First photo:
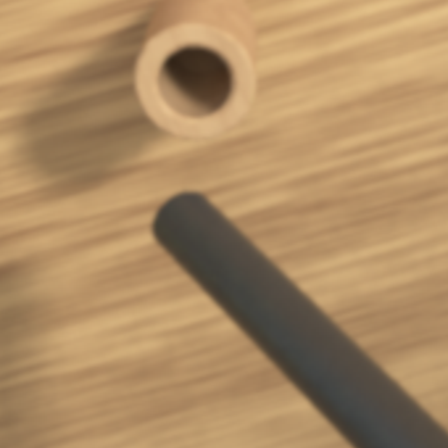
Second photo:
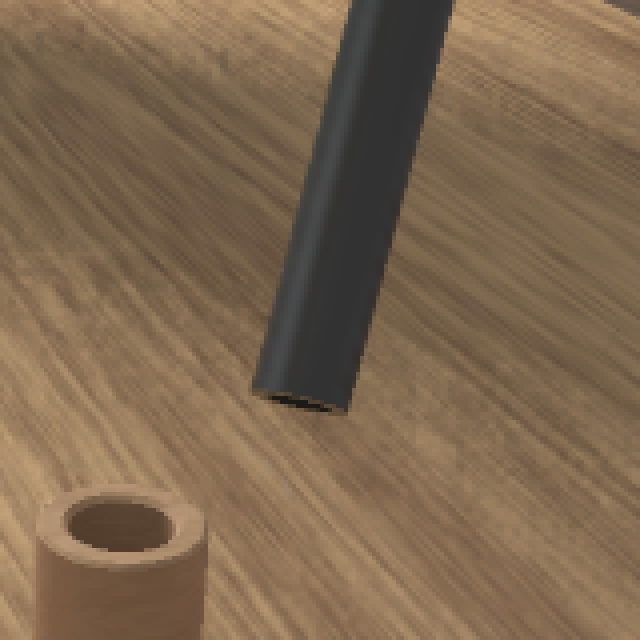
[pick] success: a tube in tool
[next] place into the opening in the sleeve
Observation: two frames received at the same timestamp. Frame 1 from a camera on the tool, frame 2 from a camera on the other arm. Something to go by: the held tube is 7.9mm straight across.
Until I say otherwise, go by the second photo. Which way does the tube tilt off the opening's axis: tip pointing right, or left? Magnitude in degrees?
left, 10.2°
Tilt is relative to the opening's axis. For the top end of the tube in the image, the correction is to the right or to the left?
left
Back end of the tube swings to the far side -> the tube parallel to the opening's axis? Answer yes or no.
no
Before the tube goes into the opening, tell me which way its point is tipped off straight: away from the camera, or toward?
Toward
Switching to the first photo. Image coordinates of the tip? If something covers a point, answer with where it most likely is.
x=182, y=220
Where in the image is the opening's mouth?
x=194, y=83
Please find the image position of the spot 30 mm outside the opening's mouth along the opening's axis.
x=182, y=154
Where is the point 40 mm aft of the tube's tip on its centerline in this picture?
x=376, y=415
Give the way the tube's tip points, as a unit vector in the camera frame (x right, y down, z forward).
[-0.60, -0.51, 0.62]
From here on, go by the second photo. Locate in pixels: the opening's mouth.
x=122, y=522
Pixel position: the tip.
x=298, y=403
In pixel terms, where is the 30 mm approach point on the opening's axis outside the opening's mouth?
x=138, y=180
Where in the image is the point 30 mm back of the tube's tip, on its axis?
x=392, y=38
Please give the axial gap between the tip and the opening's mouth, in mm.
12 mm
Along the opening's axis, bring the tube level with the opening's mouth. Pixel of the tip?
x=286, y=531
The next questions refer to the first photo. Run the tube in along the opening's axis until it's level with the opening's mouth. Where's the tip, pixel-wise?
x=186, y=189
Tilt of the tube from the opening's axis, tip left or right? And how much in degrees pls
left, 33.0°
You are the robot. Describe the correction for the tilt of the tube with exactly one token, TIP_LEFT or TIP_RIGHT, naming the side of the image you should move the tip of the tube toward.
TIP_RIGHT
